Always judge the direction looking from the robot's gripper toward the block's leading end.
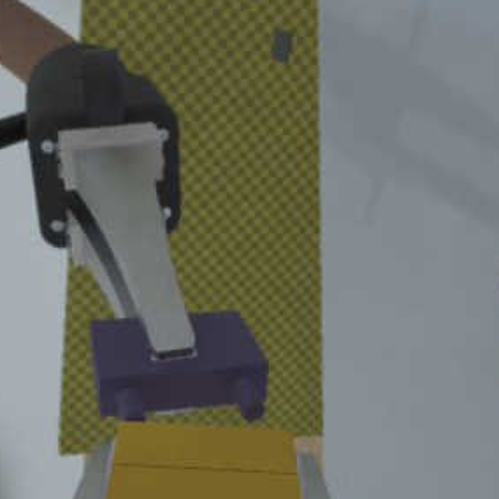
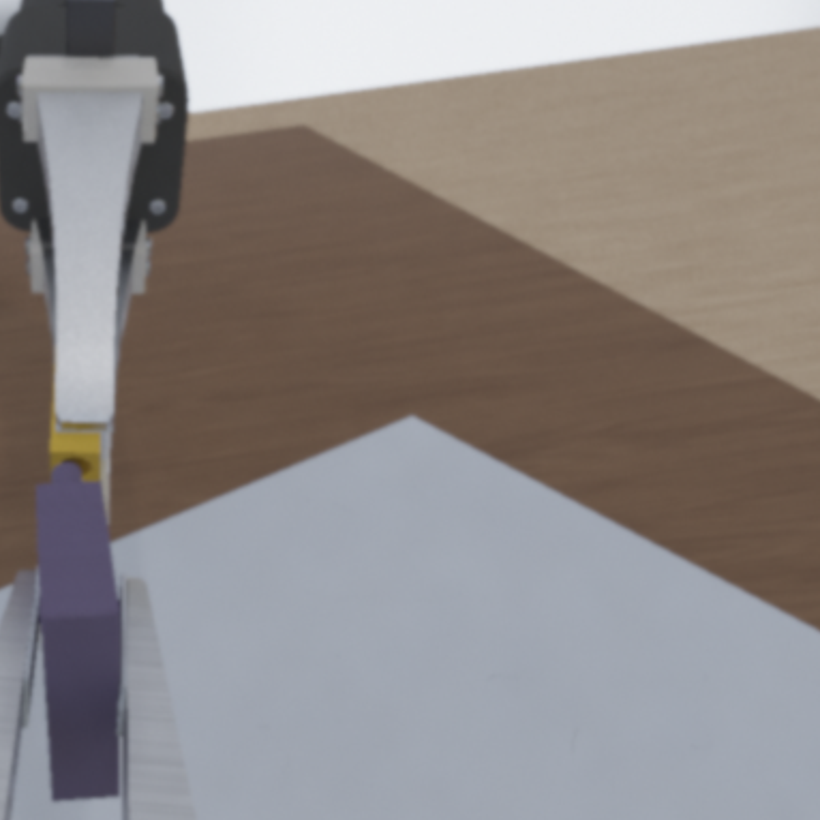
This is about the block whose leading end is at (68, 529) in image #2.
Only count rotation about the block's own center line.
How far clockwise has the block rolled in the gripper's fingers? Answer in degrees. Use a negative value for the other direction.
-4
